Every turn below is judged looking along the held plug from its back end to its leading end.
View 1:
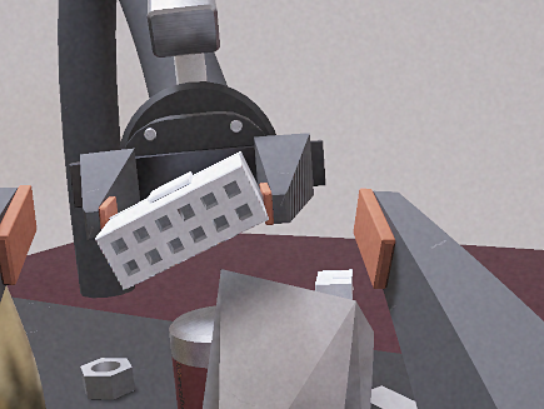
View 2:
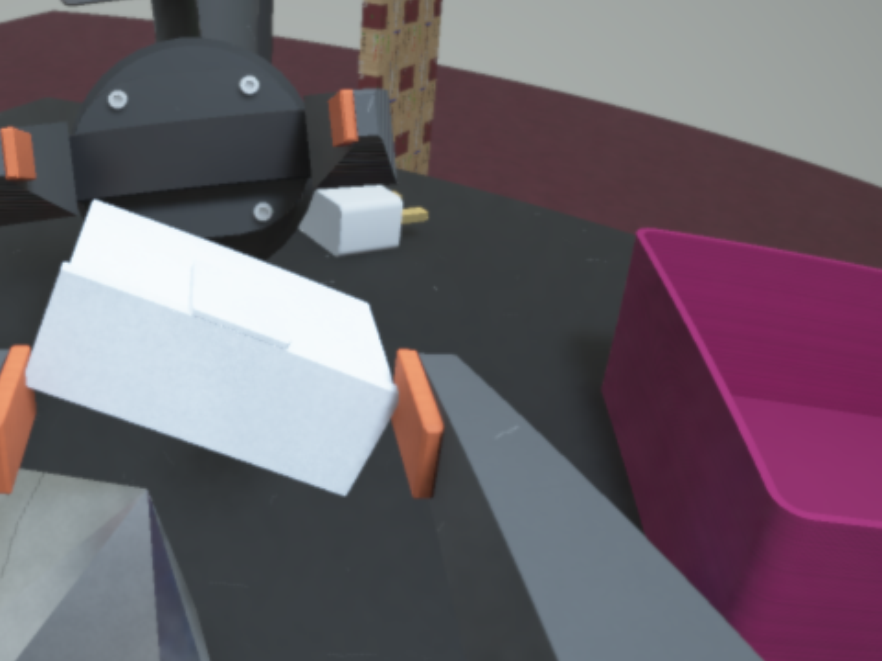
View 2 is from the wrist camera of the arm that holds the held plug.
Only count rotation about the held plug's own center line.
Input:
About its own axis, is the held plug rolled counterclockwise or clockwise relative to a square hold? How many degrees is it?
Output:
Clockwise, 21.6°
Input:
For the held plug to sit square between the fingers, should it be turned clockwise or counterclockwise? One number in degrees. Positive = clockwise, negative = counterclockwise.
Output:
-21.6
